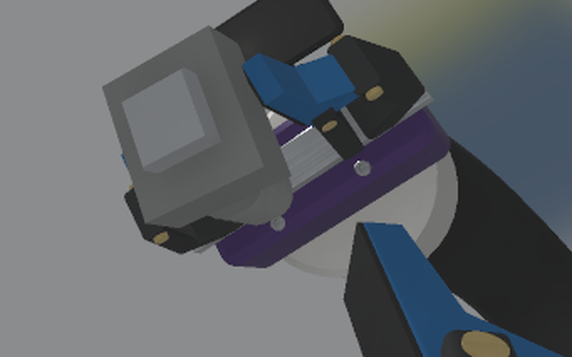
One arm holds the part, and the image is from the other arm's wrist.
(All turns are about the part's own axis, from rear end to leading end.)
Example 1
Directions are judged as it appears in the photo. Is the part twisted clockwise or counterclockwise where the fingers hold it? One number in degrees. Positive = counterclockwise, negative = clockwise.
-8.8

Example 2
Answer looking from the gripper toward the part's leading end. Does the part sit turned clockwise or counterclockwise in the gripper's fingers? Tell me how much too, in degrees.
8.8° counterclockwise

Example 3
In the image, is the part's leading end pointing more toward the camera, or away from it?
toward

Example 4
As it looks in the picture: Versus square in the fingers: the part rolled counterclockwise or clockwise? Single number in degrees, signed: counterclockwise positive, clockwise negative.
-8.8
